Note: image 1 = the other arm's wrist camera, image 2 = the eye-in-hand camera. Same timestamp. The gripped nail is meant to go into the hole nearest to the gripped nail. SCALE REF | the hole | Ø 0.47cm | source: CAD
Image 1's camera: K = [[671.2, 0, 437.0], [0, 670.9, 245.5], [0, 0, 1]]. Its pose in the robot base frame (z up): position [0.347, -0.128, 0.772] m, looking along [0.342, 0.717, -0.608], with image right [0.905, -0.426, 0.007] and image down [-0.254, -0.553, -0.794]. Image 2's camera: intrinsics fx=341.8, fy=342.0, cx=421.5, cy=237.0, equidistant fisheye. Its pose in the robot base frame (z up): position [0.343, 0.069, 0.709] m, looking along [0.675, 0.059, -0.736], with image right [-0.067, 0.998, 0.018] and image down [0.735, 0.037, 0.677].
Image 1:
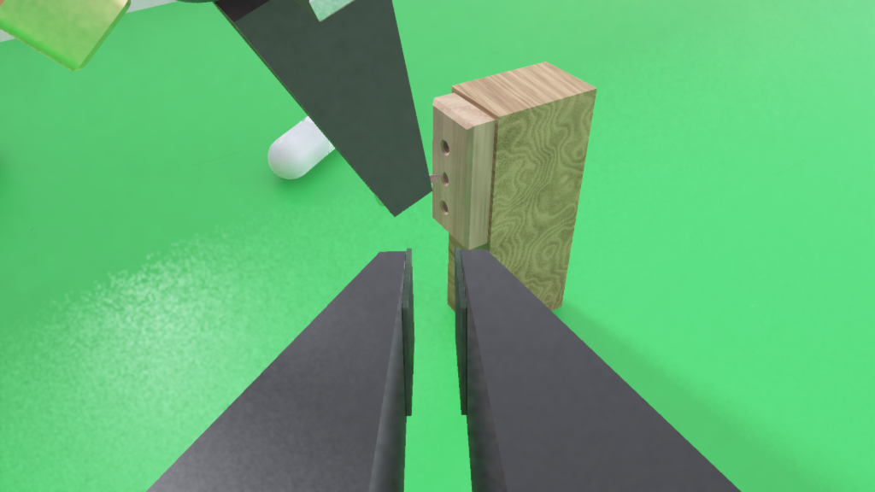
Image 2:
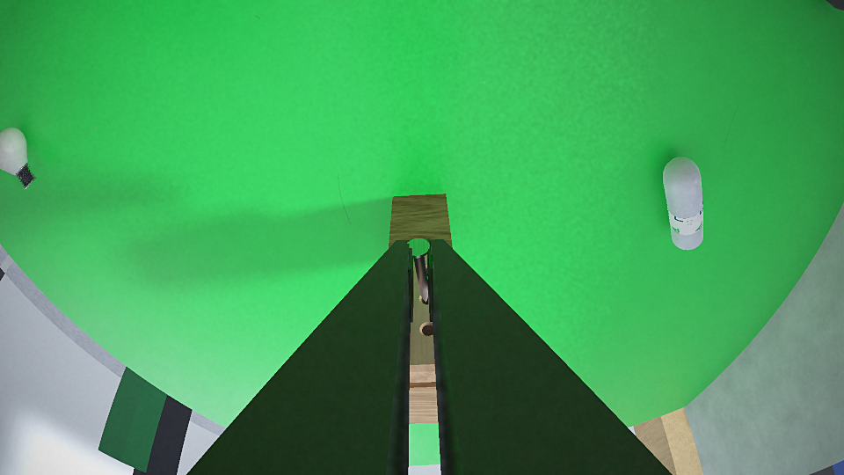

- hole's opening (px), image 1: [444, 178]
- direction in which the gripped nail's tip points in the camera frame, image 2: [0.10, 0.72, 0.69]
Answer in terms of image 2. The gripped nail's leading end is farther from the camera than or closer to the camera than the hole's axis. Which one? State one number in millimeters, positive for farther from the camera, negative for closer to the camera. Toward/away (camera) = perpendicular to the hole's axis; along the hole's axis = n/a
-2.4
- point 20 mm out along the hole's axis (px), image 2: [424, 262]
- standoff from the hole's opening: 1.2 mm
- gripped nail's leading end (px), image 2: [425, 301]
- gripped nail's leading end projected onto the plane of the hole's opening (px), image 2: [425, 303]
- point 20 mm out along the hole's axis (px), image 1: [401, 192]
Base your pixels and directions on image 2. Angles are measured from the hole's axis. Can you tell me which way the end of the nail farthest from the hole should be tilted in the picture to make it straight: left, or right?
Right
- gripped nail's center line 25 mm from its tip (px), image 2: [418, 256]
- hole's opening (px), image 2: [427, 298]
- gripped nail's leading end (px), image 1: [442, 174]
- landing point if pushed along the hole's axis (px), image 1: [445, 174]
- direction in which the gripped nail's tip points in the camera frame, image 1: [0.82, -0.33, 0.46]
